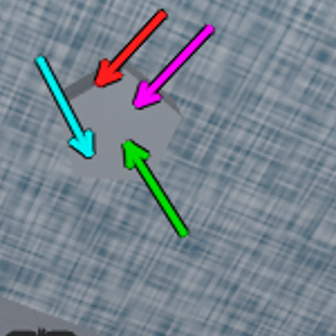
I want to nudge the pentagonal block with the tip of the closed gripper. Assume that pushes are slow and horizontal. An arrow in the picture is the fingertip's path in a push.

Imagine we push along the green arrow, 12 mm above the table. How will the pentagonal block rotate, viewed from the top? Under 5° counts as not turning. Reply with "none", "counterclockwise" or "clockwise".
none
